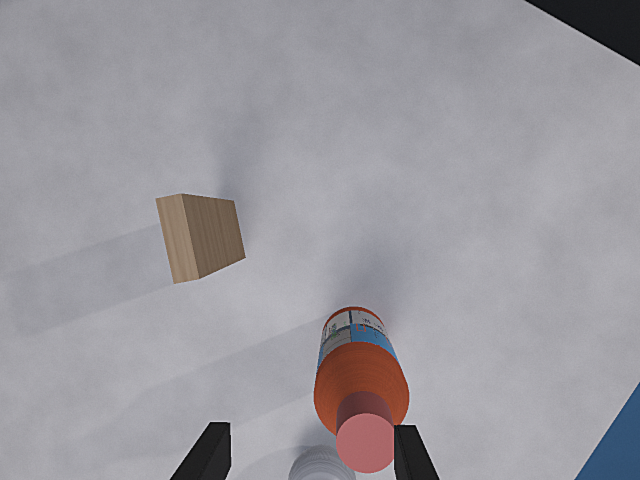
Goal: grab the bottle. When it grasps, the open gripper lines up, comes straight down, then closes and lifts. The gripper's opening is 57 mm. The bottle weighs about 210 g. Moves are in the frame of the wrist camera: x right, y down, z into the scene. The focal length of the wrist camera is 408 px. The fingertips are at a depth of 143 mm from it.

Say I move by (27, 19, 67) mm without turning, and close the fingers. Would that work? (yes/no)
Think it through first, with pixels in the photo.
Open fingertips: (310, 416) and (422, 417)
Their height above the table: 132 mm
Way in: clear.
The fingers overlap it by 26 mm from their tips.
Width at the pads: 27 mm
Once gripped, the pads press on it head-on.
Weight: about 210 g
Center of mass: (357, 367), 0 mm horizontally from the middle of where it's gripped
The pads can hold that.
Answer: yes

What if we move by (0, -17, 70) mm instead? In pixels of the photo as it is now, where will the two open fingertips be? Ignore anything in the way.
(260, 344) and (369, 344)

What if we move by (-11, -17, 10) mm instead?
(206, 385) and (358, 386)

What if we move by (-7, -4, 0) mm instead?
(212, 432) and (375, 435)

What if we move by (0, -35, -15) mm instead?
(219, 356) and (401, 358)
